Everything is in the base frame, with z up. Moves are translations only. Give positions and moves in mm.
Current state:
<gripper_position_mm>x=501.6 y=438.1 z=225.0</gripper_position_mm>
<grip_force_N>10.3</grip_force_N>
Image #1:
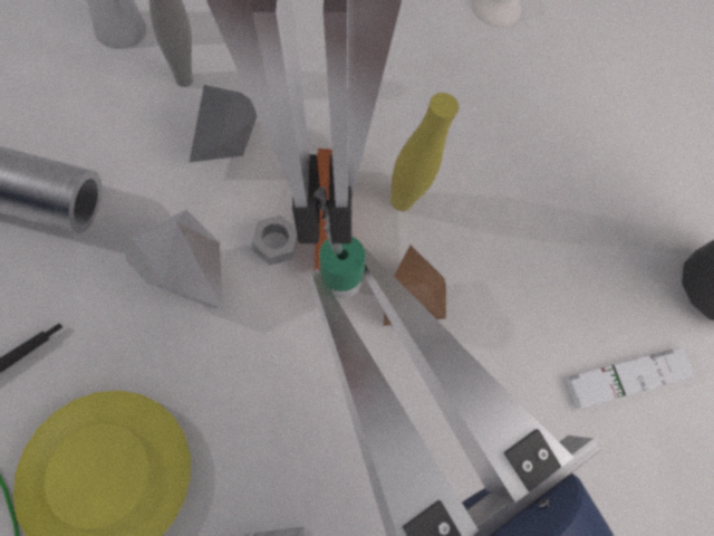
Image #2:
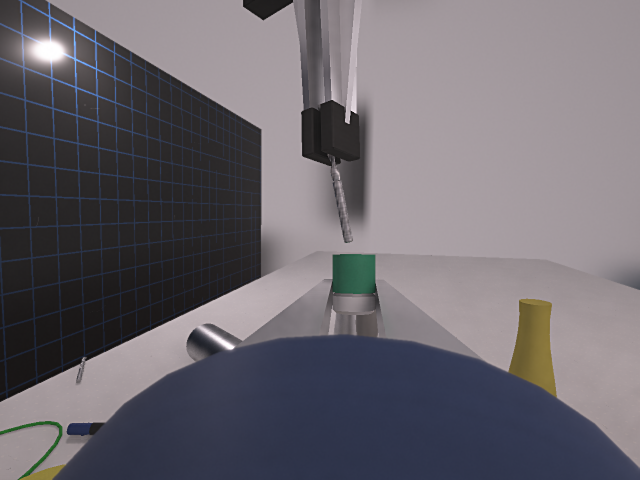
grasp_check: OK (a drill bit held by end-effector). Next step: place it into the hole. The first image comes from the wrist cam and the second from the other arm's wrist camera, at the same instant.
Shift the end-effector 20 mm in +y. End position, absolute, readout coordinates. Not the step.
x=501.6 y=458.1 z=225.0

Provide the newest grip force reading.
10.3 N
